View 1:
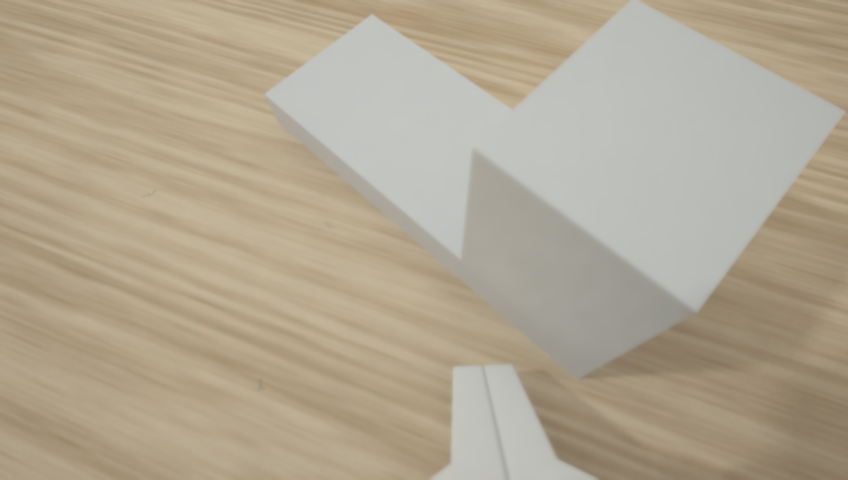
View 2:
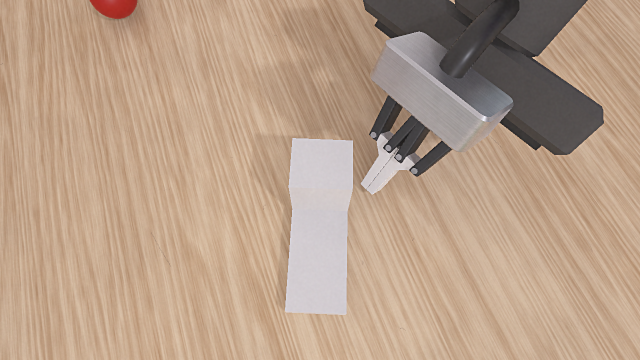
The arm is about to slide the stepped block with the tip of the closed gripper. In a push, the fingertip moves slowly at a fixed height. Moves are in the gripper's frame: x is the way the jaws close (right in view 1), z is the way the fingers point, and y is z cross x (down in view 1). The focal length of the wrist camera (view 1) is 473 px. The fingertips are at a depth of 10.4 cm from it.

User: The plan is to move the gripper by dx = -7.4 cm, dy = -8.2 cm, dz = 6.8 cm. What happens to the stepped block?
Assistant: It slides along with almost no turn.

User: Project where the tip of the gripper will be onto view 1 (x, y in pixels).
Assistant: [220, 54]
